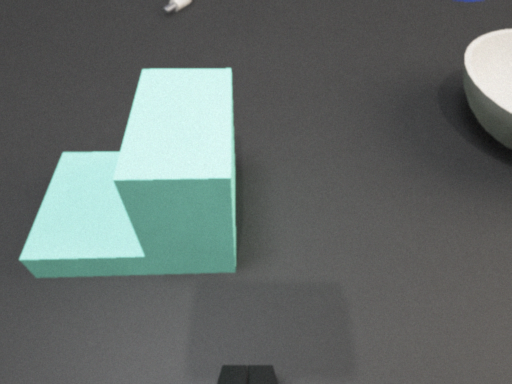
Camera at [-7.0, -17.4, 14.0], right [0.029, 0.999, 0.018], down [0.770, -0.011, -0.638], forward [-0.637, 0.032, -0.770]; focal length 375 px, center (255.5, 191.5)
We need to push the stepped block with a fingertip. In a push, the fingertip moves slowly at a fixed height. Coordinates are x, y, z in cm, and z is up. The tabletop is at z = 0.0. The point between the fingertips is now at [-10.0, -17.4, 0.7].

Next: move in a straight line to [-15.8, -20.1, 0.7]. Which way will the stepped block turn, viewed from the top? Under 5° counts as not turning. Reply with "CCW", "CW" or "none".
none

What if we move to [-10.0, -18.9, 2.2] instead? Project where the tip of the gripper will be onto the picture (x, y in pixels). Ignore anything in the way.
[195, 370]

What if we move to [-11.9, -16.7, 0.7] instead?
[267, 322]

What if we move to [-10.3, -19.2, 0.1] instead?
[195, 378]

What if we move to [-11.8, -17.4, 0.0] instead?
[246, 332]
